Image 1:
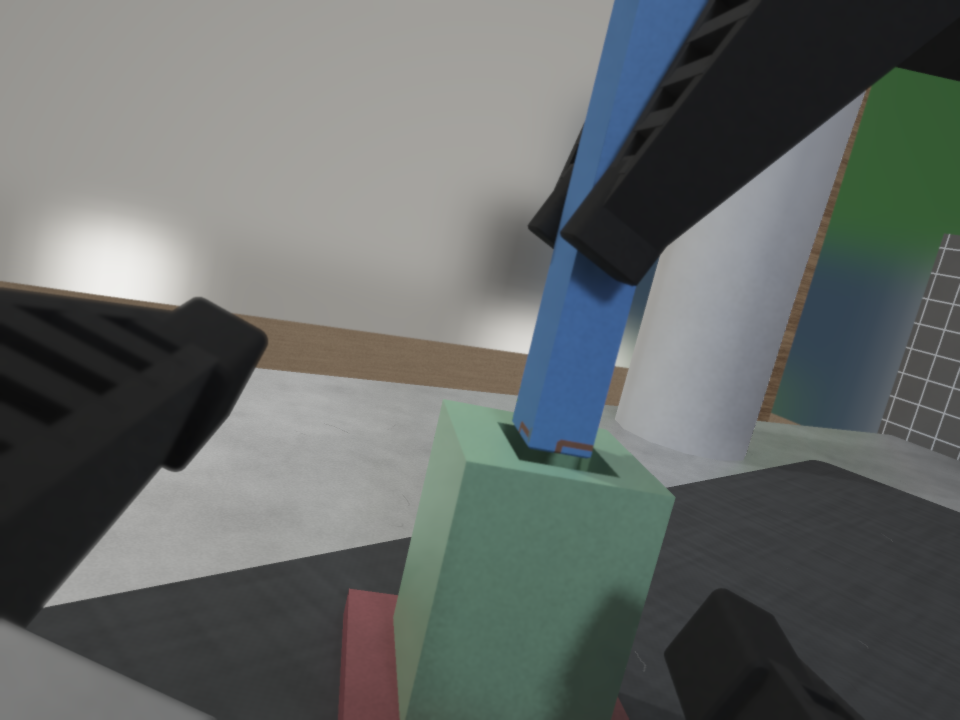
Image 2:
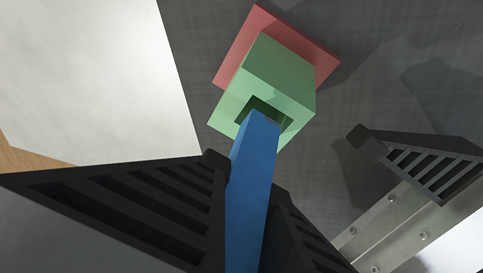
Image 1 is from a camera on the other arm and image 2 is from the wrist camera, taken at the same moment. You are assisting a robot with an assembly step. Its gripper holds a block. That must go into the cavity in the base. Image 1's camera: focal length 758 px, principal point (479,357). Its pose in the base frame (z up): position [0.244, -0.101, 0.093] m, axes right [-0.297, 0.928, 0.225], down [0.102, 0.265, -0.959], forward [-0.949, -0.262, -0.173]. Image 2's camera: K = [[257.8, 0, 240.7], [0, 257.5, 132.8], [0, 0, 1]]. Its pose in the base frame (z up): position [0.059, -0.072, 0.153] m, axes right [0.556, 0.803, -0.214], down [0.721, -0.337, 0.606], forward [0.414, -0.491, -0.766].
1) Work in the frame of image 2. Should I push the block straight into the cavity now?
Yes. It's lined up and straight, so slide it straight in.
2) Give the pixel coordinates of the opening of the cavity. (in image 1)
(554,448)
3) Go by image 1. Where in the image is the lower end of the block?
(548,440)
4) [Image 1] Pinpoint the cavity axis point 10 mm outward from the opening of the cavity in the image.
(568,396)
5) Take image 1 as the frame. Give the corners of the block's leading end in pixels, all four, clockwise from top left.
(514,424), (566,433), (586,458), (529,448)
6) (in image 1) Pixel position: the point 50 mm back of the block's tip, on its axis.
(618,165)
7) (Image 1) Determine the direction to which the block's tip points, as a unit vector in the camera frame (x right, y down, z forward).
[-0.22, 0.96, 0.18]
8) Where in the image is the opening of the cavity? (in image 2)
(263,120)
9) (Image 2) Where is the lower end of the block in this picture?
(260,124)
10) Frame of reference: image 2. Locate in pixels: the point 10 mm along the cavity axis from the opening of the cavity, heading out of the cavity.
(259,134)
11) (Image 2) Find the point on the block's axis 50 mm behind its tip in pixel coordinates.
(235,217)
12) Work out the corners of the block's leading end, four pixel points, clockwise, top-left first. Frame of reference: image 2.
(253,108), (279,124), (267,138), (242,123)
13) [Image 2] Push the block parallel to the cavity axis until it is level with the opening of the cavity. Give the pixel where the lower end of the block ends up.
(261,122)
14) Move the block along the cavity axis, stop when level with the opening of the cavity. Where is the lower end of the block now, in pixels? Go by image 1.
(547,446)
